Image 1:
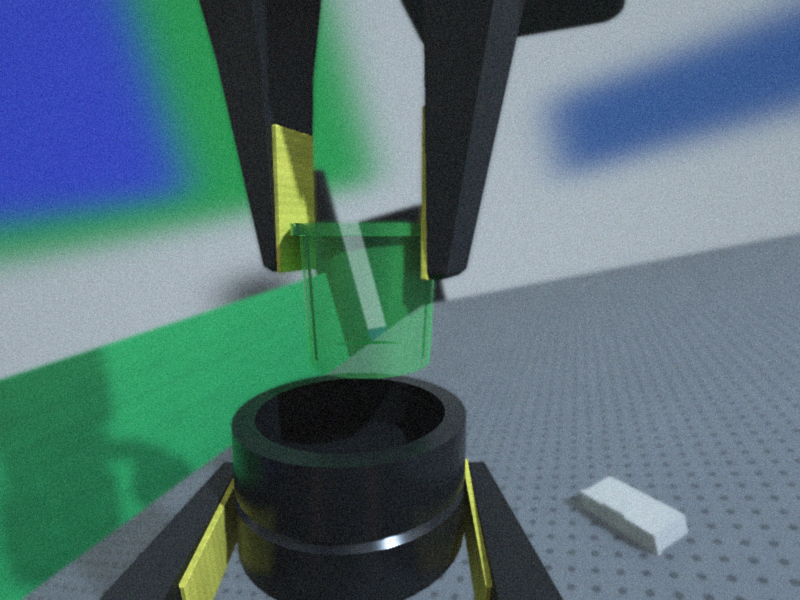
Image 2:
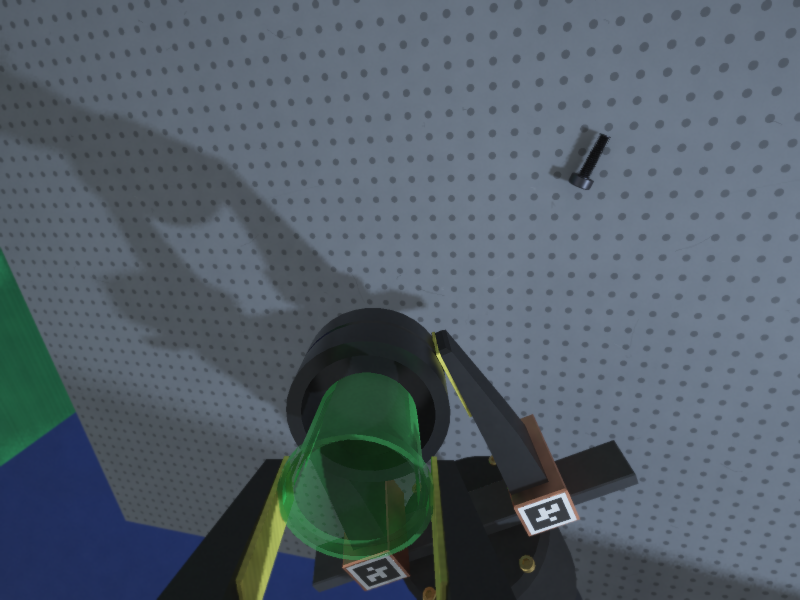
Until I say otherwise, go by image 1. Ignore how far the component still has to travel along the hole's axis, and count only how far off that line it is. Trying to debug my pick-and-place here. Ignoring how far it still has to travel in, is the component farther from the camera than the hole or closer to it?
Farther

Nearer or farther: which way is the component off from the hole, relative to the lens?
Farther

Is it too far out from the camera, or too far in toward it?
Too far out from the camera, 4.2 mm.

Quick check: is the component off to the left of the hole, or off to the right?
It's off to the right.
